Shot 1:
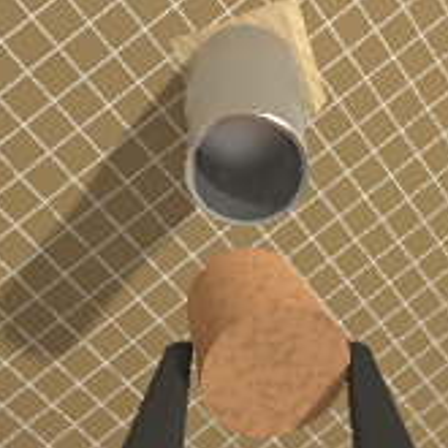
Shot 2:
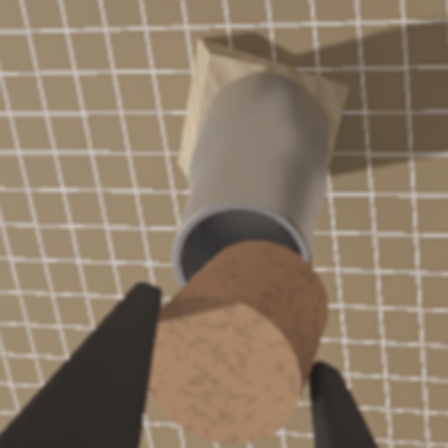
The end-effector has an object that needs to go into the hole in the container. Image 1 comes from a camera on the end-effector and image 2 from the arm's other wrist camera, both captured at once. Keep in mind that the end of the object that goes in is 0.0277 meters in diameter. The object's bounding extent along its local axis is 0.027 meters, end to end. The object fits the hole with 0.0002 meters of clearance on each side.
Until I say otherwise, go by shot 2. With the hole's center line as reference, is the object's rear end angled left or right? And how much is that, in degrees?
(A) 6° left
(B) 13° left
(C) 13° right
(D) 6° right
B
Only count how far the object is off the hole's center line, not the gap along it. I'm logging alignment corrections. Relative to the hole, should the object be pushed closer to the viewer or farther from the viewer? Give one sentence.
It should be pushed farther from the viewer.
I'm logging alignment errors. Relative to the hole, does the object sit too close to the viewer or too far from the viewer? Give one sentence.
It sits too close to the viewer.
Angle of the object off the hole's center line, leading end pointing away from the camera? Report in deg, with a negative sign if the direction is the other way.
+2
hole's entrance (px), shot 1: (247, 171)
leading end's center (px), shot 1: (243, 300)
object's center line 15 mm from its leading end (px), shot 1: (260, 337)
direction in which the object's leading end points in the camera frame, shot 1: [-0.24, -0.34, 0.91]
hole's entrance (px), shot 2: (241, 264)
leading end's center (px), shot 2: (265, 301)
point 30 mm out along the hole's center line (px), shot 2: (227, 337)
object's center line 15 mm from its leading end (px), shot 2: (240, 338)
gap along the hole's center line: 35.2 mm
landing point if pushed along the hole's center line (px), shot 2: (277, 217)
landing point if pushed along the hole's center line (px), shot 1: (242, 223)
